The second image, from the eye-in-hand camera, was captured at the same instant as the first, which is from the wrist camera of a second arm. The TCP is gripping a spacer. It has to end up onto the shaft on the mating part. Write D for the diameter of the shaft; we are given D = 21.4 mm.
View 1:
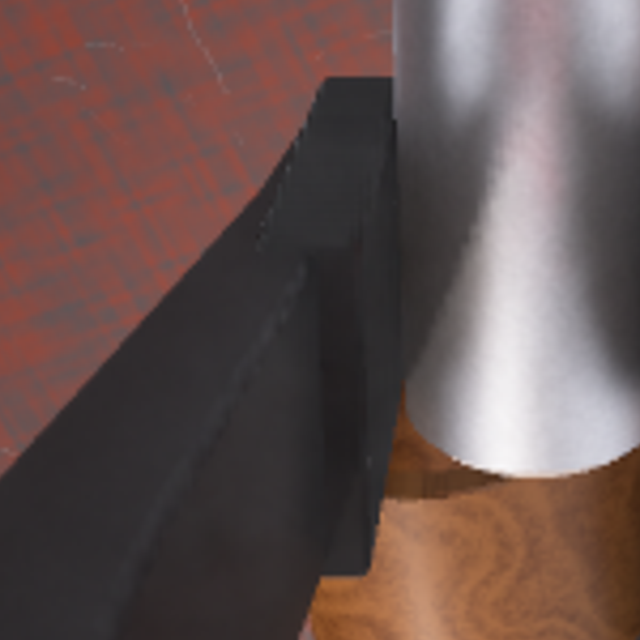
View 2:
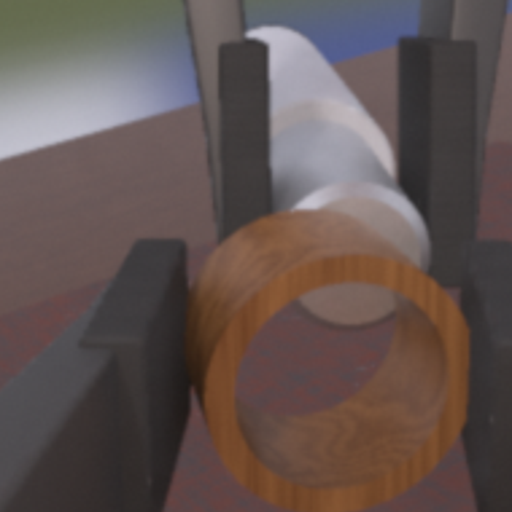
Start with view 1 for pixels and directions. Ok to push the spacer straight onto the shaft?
No. Tilt the spacer's rear end 8 degrees to the left, pivoting on its leading end. Move the spacer 6.9 mm to the right and 8.3 mm toward the viewer. Then push it straight on.

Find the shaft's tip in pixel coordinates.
[536, 412]

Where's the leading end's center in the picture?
[454, 383]

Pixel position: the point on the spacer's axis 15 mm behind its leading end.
[479, 526]

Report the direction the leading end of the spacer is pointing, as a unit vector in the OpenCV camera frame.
[-0.13, -0.92, -0.37]

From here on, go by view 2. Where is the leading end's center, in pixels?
[302, 325]

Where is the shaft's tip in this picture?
[354, 261]

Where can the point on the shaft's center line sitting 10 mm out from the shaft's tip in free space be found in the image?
[365, 285]

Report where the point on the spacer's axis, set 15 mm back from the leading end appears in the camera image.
[331, 368]

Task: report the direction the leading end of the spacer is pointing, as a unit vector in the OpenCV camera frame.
[-0.26, -0.24, 0.93]

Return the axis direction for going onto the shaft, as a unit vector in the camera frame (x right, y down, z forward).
[-0.13, -0.26, 0.96]

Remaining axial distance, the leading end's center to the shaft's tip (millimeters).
2.3 mm

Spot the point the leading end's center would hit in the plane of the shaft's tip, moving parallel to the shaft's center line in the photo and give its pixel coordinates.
[300, 319]

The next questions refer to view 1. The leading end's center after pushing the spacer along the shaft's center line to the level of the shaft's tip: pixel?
[453, 360]
